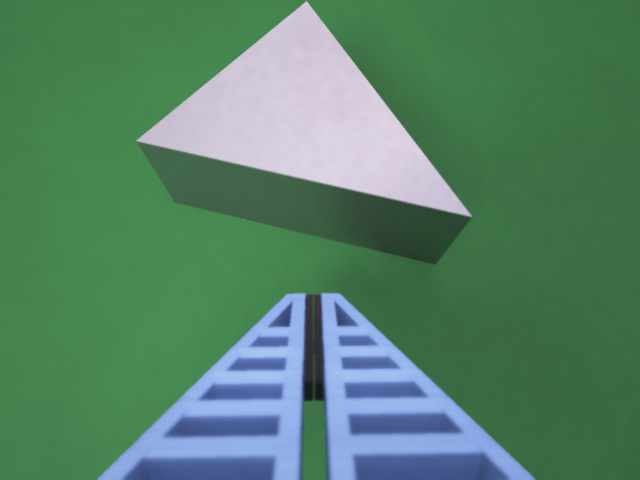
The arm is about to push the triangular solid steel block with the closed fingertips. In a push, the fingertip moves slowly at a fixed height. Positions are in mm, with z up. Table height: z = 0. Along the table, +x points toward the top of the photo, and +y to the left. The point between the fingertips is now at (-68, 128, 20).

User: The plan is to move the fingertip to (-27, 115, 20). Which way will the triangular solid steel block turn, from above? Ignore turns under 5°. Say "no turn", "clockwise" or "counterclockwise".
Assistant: counterclockwise

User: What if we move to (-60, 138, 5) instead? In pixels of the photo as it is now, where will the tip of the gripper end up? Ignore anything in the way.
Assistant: (278, 289)

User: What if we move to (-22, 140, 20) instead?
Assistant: (275, 150)
